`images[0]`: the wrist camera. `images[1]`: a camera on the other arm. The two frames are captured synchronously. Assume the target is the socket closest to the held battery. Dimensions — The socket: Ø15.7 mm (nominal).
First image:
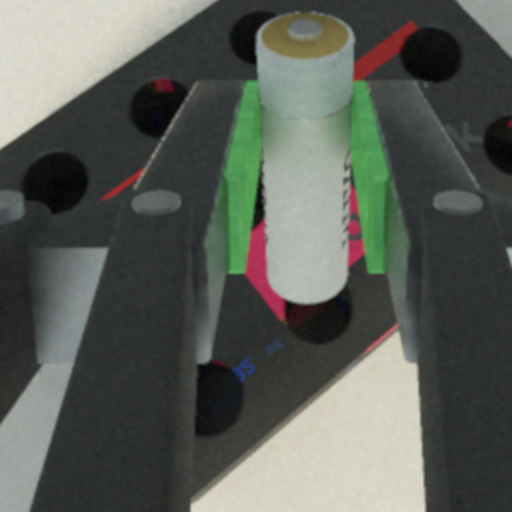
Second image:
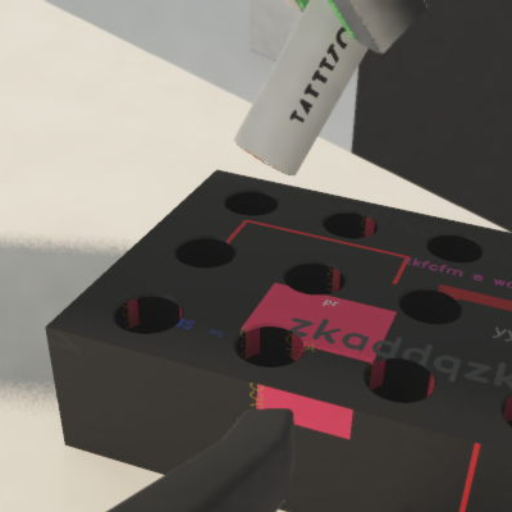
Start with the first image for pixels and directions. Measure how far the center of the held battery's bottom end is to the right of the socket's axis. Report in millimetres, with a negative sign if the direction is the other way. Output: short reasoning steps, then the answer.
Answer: Bottom at (307, 274), socket at (318, 306)
Gap along the axis ≈ 46.0 mm
Pushed straight in, it lands at (307, 311)
Its miss has a component of 10.9 px to the left
Scale that way ≈ 4.37 px/mm
Offset = 10.9 / 4.37 = 2.5 mm
Answer: -2.5
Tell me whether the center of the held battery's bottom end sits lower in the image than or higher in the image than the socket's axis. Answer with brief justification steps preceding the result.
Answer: Bottom at (307, 274), socket at (318, 306)
Gap along the axis ≈ 46.0 mm
Pushed straight in, it lands at (307, 311)
Its miss has a component of 5.5 px toward the bottom of the picture
Scale that way ≈ 4.46 px/mm
Offset = 5.5 / 4.46 = 1.2 mm
Answer: Lower
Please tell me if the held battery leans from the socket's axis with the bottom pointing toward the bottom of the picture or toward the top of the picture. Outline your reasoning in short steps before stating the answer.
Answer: Bottom at (307, 274)
50 mm back along its center line: (305, 34)
If it were straight, that would be at (307, 200)
The difference has a component of 185.8 px toward the top of the picture
At about 6.85 px/mm, that's 185.8 / 6.85 = 27.1 mm
Its top leans asin(27.1 / 50) = 33° that way, so its bottom points toward the bottom of the picture
Answer: Down
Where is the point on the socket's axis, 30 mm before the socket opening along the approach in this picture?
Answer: (320, 283)
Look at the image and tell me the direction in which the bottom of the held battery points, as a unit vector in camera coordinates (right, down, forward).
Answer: [0.01, 0.82, 0.57]
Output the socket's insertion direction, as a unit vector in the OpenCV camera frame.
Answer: [0.00, 0.38, 0.92]
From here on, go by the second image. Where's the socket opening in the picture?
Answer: (270, 344)
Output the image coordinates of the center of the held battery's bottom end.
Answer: (263, 159)
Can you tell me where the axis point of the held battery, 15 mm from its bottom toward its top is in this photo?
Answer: (300, 93)
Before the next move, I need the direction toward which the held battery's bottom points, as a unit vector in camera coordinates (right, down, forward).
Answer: [-0.51, 0.84, 0.21]
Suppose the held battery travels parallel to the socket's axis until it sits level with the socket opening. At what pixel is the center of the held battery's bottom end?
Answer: (260, 340)
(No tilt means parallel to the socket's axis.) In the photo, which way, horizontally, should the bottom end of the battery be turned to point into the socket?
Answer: Right
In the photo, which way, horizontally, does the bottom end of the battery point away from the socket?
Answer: Left
